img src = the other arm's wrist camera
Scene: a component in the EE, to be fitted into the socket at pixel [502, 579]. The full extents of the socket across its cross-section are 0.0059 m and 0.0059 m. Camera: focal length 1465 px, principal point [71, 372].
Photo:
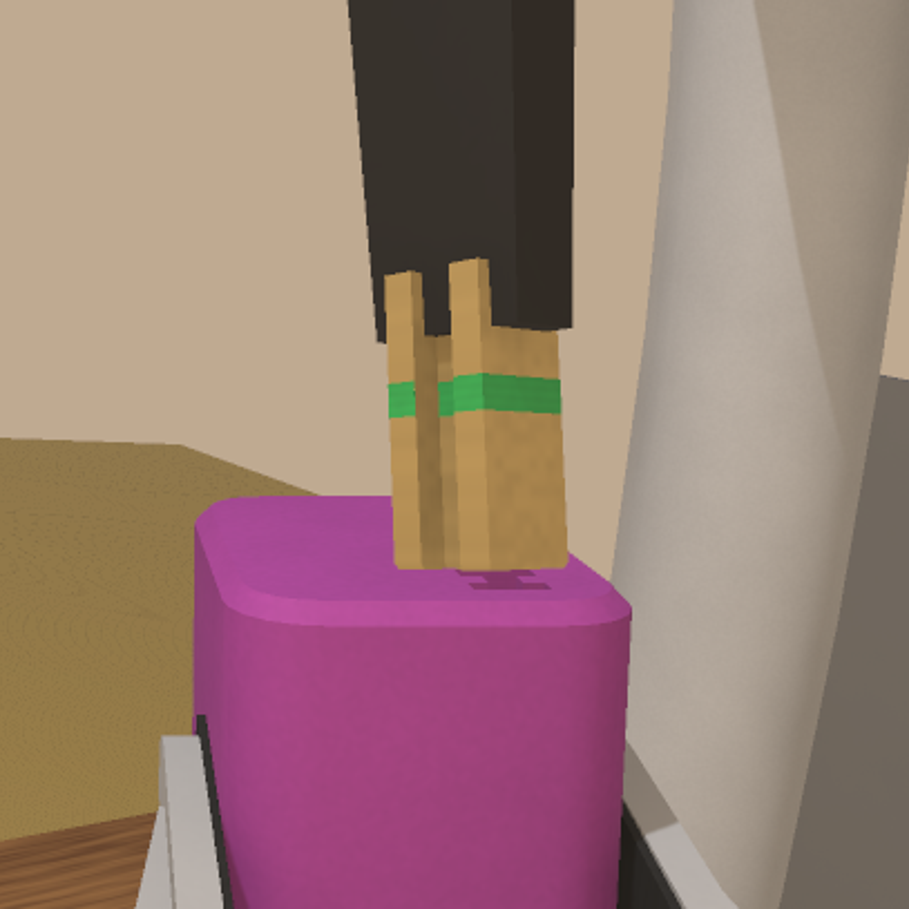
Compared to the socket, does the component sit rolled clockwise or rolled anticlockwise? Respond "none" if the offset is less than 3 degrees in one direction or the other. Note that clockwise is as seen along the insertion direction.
Anticlockwise
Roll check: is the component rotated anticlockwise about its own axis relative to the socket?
Yes
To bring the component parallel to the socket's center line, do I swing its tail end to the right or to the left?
Right
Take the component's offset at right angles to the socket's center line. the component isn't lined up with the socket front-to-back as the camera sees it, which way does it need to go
back, away from the camera
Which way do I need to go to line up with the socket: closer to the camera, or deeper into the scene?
Deeper into the scene.
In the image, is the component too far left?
Yes
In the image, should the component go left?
No
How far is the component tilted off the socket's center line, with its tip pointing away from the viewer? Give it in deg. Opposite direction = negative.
-12.9
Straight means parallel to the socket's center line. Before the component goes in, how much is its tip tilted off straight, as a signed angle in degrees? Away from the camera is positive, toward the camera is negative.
-12.9°
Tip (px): [480, 568]
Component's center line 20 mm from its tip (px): [463, 147]
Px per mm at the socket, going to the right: 13.5
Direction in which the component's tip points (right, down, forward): [0.01, 0.99, -0.11]
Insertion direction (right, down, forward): [0.00, 0.99, 0.13]
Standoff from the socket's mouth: 12.7 mm
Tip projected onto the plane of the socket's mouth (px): [471, 829]
